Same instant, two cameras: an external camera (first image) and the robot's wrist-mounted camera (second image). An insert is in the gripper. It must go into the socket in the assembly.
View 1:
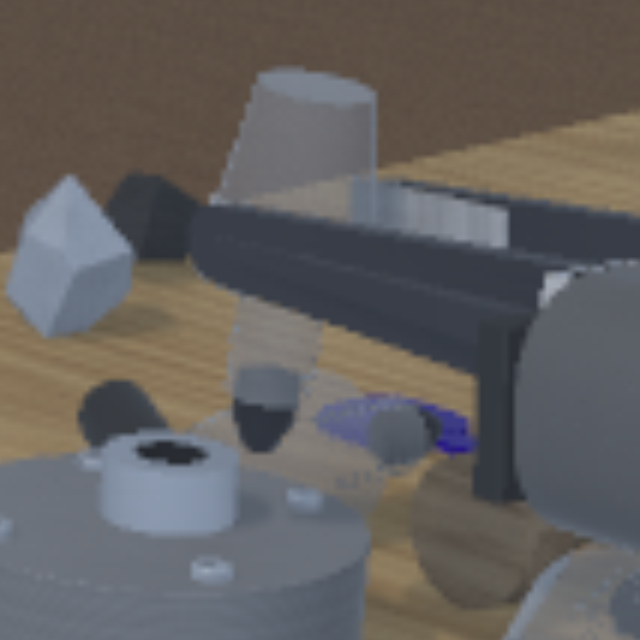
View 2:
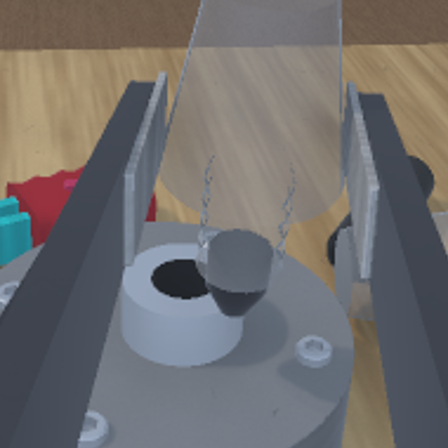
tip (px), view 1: [258, 447]
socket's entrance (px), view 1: [171, 452]
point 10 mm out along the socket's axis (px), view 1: [175, 395]
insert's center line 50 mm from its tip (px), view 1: [305, 160]
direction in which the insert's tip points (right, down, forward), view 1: [-0.14, 0.91, 0.38]
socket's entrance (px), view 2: [184, 278]
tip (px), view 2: [233, 306]
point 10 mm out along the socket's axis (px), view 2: [187, 233]
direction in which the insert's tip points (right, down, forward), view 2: [-0.11, 0.88, 0.46]
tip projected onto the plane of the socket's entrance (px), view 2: [232, 320]
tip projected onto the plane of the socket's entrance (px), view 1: [256, 464]
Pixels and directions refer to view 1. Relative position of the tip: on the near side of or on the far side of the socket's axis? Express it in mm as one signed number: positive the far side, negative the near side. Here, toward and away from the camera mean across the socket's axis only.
-3.0
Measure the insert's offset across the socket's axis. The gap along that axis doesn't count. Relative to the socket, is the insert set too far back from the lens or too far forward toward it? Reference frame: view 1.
Too far forward toward the lens, 3.0 mm.
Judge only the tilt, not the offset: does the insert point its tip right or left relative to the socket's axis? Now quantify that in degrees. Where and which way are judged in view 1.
left, 4.5°
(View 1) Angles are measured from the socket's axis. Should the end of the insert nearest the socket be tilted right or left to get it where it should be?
right
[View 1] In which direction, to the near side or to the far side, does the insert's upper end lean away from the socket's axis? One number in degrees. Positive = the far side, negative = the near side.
-2.6
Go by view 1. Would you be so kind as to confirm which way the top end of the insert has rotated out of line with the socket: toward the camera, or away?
Toward
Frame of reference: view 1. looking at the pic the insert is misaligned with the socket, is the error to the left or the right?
to the right
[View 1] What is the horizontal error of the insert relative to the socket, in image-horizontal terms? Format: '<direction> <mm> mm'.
right 14.6 mm
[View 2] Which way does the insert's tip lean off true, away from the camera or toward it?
Away
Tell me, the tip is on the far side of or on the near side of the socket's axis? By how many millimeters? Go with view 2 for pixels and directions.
near side, 11.7 mm
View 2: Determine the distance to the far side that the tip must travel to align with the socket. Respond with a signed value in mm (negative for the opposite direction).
11.7
